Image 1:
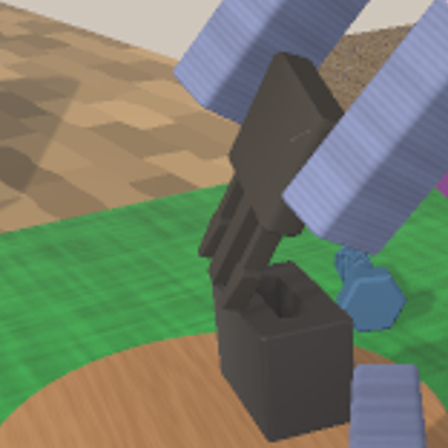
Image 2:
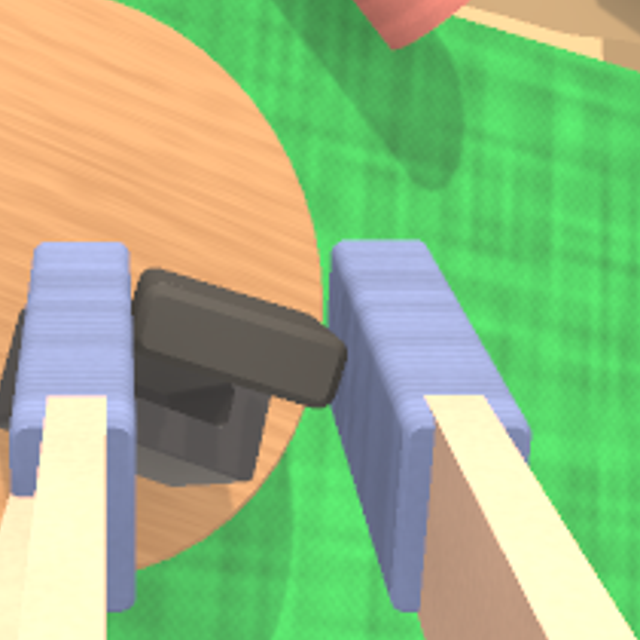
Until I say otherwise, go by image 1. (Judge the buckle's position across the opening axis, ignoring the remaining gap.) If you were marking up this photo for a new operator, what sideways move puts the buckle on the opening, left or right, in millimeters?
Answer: Right, 10.0 mm
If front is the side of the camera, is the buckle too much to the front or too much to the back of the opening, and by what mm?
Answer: Too much to the front, 2.2 mm.
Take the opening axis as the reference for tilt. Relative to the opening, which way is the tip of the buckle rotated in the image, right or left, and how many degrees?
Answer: Left, 27 degrees
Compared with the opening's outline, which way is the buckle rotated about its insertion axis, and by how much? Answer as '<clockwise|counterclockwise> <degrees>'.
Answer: counterclockwise 2
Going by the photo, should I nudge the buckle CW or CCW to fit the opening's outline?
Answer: Nudge it 2° CW.
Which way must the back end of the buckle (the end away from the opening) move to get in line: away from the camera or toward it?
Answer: Away from the camera
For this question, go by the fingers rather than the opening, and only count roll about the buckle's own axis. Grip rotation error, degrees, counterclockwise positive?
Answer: -17°
